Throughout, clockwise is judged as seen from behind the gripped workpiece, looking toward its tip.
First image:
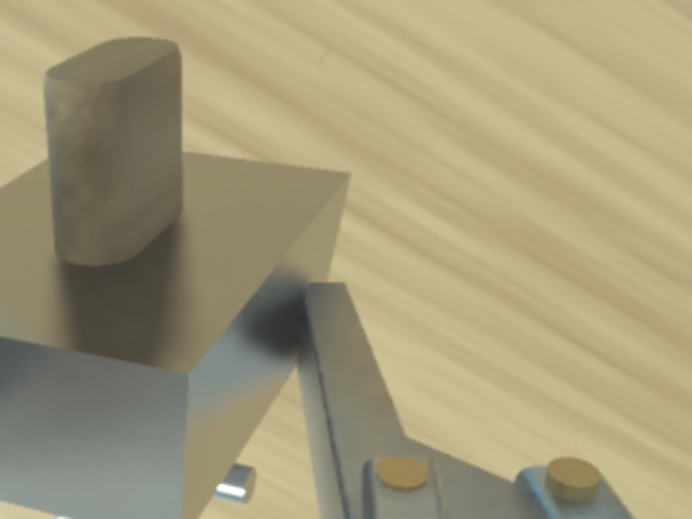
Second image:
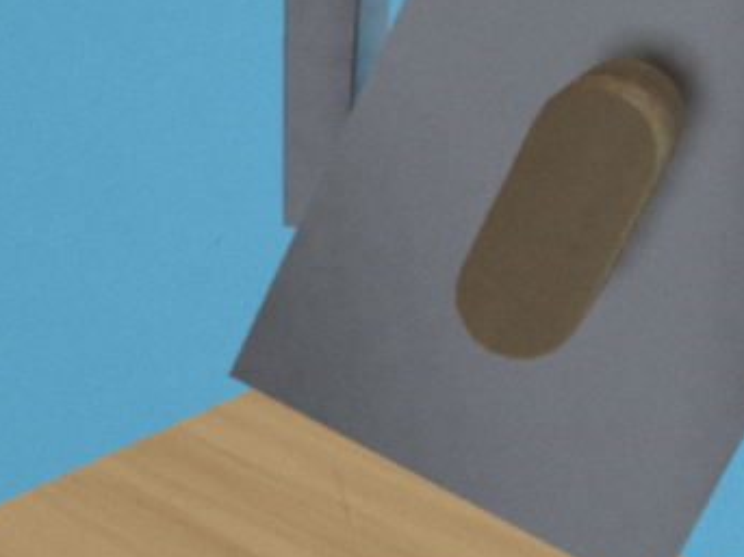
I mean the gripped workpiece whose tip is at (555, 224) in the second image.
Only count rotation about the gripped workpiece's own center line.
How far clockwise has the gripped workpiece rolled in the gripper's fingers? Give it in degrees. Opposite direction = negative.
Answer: -22
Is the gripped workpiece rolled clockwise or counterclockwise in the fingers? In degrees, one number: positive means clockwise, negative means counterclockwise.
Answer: -22
